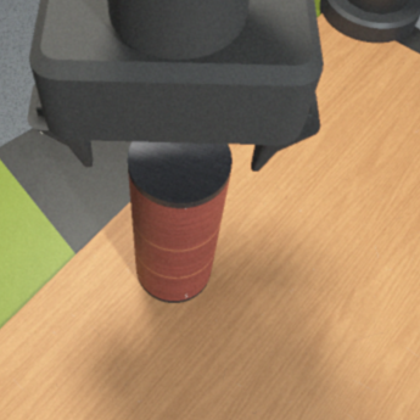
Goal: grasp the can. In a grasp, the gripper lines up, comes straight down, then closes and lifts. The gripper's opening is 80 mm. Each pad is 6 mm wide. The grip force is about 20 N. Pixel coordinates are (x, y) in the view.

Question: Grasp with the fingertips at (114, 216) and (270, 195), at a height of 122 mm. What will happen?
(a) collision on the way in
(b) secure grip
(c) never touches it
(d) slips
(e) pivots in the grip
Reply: d
